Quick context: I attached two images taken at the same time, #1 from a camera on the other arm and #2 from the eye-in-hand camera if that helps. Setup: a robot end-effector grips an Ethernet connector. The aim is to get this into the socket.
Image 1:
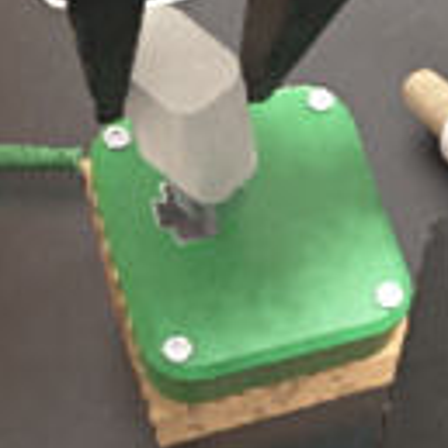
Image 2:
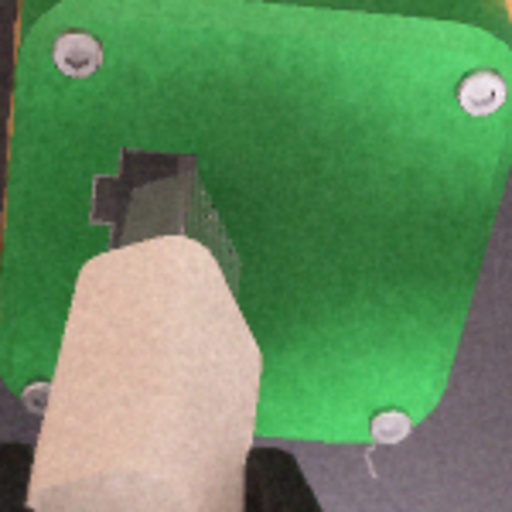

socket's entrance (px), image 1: (190, 209)
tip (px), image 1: (208, 192)
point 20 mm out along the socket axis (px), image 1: (189, 157)
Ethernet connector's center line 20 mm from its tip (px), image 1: (195, 140)
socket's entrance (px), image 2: (151, 203)
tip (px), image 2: (188, 224)
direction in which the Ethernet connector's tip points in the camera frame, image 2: [0.13, -0.69, 0.72]
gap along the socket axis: 4 mm
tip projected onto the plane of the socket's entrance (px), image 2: (187, 201)
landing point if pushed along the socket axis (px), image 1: (208, 202)
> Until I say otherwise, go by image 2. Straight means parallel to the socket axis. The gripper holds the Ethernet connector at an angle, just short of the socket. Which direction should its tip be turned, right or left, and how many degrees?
Left, 7 degrees
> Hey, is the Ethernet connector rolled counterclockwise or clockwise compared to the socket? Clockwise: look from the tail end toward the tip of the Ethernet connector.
counterclockwise
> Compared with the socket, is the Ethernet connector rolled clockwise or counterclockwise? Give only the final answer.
counterclockwise
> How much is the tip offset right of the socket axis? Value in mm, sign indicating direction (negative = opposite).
4
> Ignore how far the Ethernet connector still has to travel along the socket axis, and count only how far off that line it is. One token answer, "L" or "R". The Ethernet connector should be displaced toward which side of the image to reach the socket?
L
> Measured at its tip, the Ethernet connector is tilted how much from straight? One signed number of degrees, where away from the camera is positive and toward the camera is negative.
+2°
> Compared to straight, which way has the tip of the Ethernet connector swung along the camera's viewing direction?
Away from the camera
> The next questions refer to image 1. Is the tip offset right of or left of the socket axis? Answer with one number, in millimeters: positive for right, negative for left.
3
